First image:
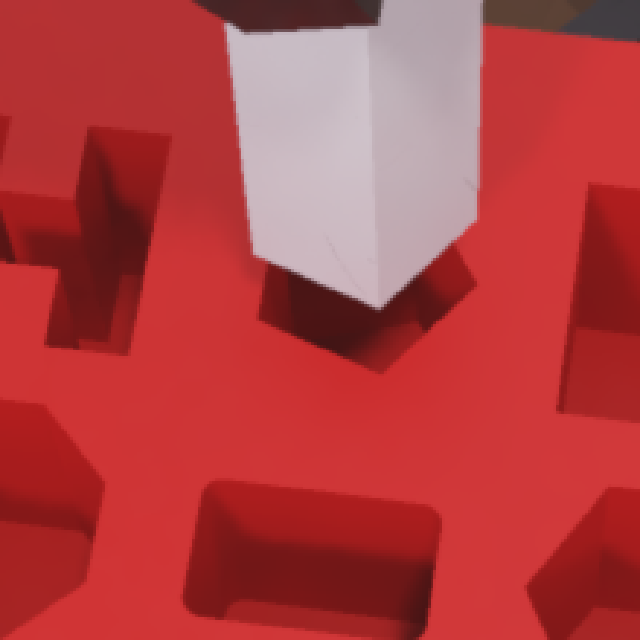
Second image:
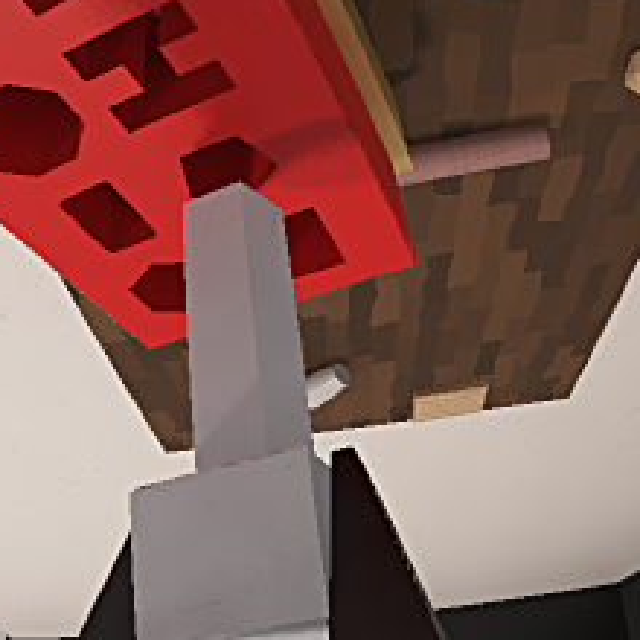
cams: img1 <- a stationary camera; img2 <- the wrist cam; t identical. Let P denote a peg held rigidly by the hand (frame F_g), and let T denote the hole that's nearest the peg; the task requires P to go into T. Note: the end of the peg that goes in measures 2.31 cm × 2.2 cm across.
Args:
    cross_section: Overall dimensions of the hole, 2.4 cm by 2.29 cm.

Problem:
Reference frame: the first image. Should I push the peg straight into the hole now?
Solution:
Yes. It's lined up and straight, so slide it straight in.

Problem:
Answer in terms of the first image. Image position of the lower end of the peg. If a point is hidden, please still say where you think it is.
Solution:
[359, 204]

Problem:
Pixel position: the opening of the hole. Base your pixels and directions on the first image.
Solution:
[361, 270]

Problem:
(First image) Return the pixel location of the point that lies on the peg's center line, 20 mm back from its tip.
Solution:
[354, 102]

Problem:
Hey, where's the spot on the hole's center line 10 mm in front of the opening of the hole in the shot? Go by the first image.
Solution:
[359, 225]

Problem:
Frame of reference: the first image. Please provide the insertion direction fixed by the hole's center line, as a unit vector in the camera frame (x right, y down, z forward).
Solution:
[0.01, 0.34, 0.94]

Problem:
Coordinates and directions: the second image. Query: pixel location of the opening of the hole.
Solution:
[226, 171]

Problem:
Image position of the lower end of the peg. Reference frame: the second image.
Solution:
[230, 217]

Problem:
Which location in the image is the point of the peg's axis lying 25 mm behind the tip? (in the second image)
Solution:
[237, 306]

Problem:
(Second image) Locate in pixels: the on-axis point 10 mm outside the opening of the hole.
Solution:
[229, 202]

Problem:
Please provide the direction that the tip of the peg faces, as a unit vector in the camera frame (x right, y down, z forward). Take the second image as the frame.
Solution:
[-0.11, -0.89, 0.44]

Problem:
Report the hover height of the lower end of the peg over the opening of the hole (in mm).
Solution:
14.6

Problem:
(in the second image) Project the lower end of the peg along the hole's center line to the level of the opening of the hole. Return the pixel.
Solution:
[226, 172]

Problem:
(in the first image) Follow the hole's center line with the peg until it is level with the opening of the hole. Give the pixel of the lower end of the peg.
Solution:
[363, 271]
